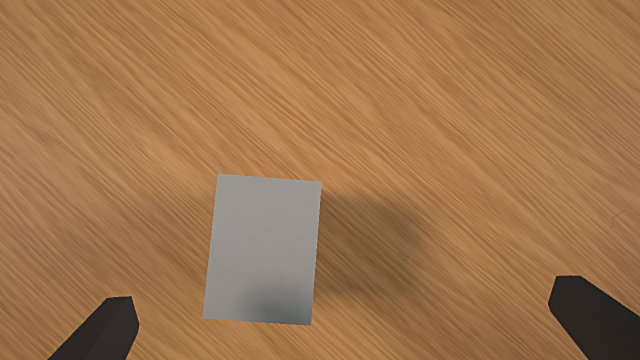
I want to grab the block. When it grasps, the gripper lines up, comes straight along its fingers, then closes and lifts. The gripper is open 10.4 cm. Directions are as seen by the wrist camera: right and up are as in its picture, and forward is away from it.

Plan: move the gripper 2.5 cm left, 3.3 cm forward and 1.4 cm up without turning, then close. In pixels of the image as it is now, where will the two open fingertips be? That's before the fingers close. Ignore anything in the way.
[110, 231] and [418, 219]

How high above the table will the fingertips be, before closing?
4.3 cm

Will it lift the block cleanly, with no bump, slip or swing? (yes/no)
yes

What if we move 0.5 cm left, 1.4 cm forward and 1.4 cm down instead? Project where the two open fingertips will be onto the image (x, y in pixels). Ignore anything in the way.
[144, 340] and [503, 321]

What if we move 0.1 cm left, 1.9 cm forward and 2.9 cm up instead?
[164, 187] and [507, 175]

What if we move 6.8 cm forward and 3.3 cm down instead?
[215, 331] and [454, 318]

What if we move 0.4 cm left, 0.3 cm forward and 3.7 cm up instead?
[123, 160] and [528, 147]
